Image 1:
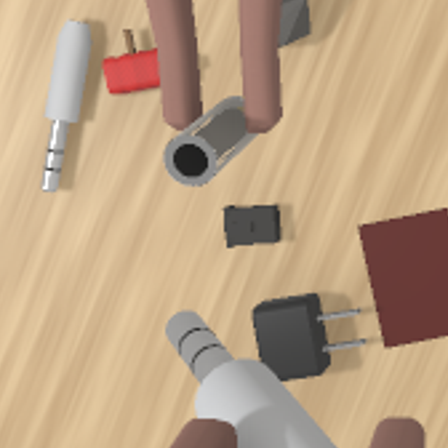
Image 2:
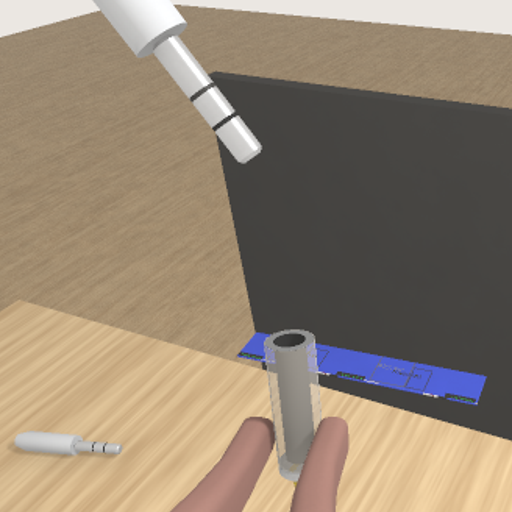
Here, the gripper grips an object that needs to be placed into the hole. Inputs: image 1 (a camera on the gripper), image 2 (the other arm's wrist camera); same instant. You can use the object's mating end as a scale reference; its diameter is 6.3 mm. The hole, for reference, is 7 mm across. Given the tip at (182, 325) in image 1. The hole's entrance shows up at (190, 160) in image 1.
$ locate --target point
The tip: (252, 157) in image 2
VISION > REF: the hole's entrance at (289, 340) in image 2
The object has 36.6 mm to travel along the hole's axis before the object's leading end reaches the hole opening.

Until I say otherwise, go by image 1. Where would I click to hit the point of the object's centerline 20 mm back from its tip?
(217, 371)

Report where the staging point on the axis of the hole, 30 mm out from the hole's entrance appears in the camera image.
(135, 209)

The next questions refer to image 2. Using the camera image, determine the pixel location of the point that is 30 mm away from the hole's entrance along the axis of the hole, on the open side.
(275, 207)

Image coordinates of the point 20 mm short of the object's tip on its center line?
(193, 80)

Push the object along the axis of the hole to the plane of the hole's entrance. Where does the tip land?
(269, 306)

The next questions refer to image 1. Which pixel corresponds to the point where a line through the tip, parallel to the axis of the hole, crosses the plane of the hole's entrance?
(241, 250)

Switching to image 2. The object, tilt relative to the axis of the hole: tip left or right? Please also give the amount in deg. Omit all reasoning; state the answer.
right, 31.8°

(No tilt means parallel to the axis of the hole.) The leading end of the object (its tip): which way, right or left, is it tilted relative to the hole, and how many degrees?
Right, 31.8°

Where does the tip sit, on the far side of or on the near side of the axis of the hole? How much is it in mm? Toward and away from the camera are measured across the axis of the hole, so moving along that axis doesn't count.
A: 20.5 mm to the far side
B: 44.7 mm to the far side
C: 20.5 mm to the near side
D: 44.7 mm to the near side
A

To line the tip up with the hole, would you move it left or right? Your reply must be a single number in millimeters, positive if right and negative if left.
+3.6

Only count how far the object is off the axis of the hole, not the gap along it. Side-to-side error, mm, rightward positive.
-3.6 mm

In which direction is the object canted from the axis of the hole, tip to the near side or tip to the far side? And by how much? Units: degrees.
near side, 9.9°

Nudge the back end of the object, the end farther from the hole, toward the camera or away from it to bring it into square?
Toward the camera

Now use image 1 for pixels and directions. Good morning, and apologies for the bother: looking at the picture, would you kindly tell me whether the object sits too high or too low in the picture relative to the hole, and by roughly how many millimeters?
Too low, by 18.9 mm

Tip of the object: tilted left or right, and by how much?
Left by 33.2°

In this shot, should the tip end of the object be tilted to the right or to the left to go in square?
It should be tilted to the right.
